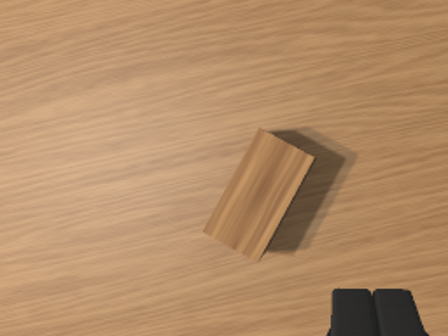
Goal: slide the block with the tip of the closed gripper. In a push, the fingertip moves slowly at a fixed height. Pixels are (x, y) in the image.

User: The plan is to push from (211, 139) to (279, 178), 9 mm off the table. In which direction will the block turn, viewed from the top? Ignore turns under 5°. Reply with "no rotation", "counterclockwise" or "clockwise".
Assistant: clockwise
